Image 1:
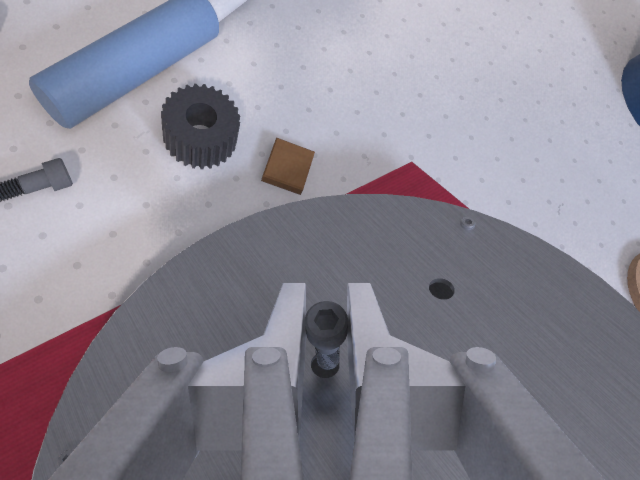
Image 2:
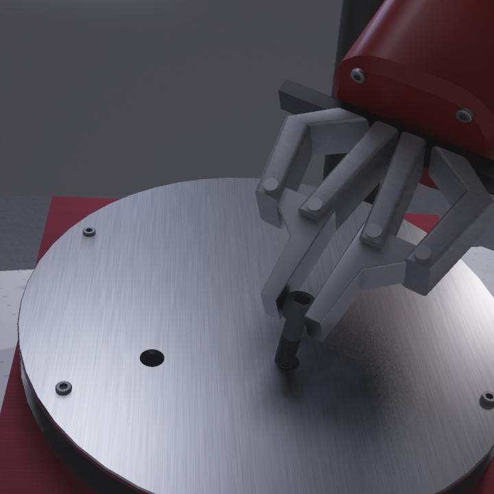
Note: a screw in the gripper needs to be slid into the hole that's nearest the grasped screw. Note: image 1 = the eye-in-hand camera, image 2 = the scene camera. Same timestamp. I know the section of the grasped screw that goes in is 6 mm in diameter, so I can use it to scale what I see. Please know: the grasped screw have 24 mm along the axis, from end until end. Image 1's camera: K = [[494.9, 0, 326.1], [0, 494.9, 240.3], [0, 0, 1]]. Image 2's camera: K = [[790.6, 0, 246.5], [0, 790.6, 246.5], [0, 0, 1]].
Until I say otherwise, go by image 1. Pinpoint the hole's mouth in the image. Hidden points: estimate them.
[325, 364]

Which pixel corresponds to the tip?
[328, 358]

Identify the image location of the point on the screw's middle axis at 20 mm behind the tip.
[326, 326]

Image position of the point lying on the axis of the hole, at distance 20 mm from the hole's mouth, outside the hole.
[327, 323]

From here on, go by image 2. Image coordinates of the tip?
[283, 362]

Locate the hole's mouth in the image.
[287, 361]

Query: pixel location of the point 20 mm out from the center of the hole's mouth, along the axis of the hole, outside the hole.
[296, 312]

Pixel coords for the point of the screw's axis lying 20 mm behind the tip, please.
[299, 309]

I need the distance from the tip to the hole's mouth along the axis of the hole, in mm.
0 mm

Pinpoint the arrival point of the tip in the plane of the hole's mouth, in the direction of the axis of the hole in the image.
[283, 363]

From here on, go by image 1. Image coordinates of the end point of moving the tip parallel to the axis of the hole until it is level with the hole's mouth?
[327, 359]

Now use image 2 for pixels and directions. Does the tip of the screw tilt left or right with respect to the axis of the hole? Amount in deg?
left, 5°

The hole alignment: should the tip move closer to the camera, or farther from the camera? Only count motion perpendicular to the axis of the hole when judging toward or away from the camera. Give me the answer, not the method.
farther

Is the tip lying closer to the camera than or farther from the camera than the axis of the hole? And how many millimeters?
closer, 1 mm

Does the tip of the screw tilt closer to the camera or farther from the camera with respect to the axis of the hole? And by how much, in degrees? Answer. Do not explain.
closer, 5°

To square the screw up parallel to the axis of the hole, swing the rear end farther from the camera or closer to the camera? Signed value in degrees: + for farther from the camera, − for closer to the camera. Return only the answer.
-5

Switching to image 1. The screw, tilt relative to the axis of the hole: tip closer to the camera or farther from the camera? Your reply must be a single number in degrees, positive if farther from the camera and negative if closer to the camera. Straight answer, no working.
+7

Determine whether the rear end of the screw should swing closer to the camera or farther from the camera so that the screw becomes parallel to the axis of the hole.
farther

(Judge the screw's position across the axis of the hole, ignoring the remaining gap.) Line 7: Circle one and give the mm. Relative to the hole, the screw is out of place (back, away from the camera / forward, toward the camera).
Back, away from the camera, 1 mm

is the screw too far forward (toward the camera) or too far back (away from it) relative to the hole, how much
too far back, 1 mm
